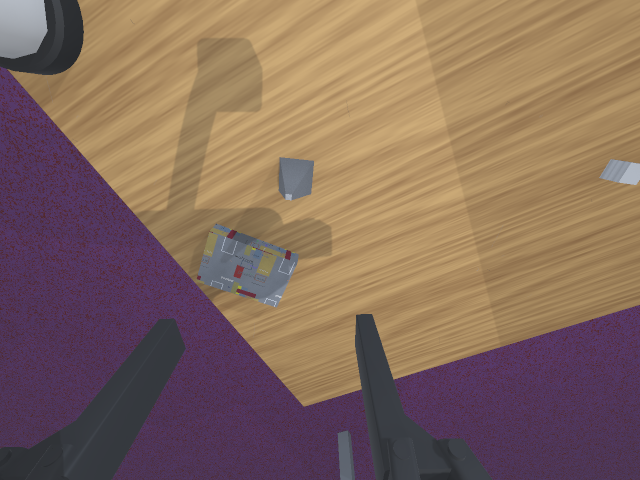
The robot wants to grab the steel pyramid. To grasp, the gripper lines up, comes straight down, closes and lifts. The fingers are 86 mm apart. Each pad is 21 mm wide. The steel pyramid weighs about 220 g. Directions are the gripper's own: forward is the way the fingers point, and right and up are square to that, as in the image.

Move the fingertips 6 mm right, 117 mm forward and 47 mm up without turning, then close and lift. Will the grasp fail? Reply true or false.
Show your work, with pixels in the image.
Open fingertips: (241, 181) and (346, 178)
Their height above the table: 41 mm
Way in: clear.
The fingers overlap it by 26 mm from their tips.
Width at the pads: 16 mm
Once gripped, the pads press on it about 10° from head-on.
Weight: about 220 g
Center of mass: (294, 181), 2 mm horizontally from the middle of where it's gripped
The pads can hold that.
Answer: false

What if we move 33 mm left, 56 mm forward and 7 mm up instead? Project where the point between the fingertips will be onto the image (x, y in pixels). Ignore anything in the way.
(232, 262)

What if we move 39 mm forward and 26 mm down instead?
(282, 316)

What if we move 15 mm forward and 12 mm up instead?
(269, 293)

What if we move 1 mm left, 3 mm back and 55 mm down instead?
(276, 405)

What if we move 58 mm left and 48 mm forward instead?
(193, 277)

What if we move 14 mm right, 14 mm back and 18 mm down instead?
(297, 382)

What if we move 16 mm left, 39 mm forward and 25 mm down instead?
(258, 315)

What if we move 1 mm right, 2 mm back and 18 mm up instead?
(263, 306)
